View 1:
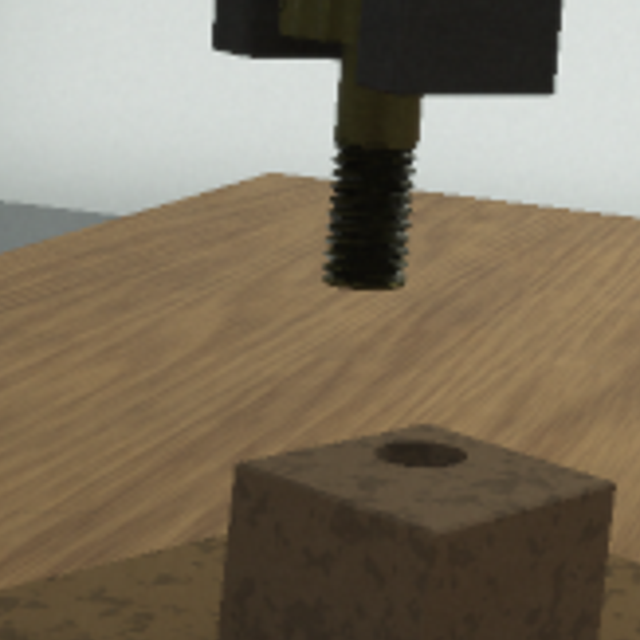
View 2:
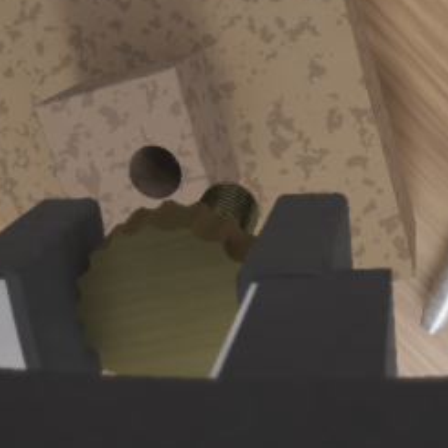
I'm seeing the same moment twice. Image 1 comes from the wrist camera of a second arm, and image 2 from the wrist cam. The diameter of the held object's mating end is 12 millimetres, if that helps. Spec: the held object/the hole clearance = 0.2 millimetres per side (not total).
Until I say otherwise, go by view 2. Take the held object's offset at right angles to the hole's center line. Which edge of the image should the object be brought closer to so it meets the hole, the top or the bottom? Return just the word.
top

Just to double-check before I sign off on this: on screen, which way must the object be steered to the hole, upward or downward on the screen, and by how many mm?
Upward, 1 mm

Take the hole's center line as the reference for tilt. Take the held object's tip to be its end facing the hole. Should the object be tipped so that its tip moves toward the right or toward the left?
Its tip should move toward the right.

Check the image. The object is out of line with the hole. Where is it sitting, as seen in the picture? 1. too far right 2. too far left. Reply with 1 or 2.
1

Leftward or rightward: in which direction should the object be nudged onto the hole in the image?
Leftward
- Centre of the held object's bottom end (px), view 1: [363, 283]
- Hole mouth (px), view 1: [420, 454]
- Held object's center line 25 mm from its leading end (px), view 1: [379, 109]
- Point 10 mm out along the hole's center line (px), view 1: [428, 381]
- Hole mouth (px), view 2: [154, 172]
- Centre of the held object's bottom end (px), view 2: [229, 209]
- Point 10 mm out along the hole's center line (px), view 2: [140, 187]
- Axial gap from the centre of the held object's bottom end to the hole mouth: 19 mm
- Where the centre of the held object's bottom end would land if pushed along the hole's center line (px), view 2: [249, 179]
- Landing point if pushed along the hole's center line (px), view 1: [350, 413]
